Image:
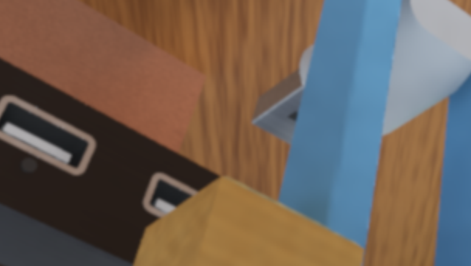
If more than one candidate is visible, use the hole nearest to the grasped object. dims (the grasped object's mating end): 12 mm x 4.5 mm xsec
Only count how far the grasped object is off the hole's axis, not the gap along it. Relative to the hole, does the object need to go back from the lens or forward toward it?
Back from the lens, 2.4 mm.
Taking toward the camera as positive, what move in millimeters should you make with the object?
-2.4 mm
